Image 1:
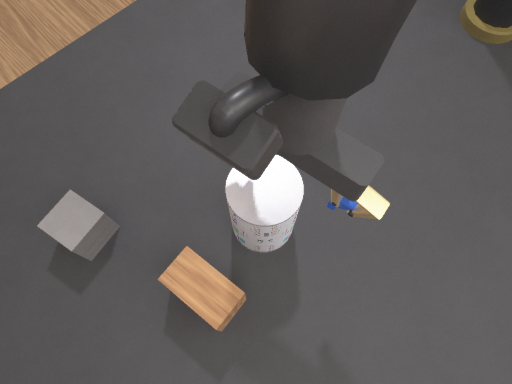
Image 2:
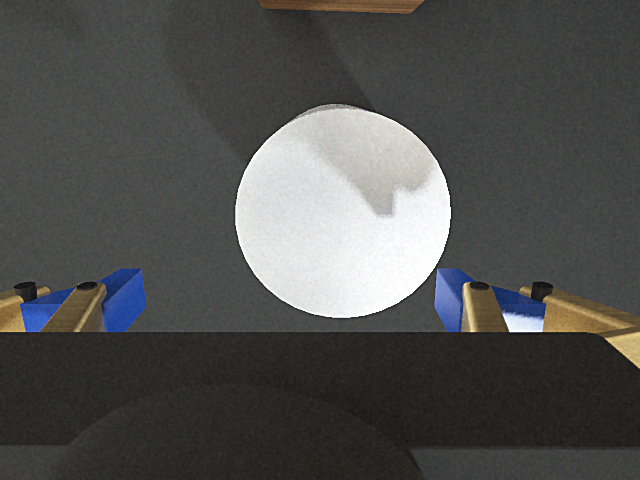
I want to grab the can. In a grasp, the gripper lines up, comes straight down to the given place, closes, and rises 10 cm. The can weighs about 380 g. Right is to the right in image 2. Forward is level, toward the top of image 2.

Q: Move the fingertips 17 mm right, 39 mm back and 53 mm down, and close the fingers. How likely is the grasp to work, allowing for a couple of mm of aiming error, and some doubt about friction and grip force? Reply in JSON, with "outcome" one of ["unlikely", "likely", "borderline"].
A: {"outcome": "unlikely"}

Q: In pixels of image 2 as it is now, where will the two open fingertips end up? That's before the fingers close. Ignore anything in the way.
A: (241, 323) and (440, 323)

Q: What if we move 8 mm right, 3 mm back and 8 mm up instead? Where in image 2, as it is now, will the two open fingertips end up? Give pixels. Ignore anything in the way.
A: (162, 310) and (469, 310)

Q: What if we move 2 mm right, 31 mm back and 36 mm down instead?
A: (192, 325) and (413, 325)
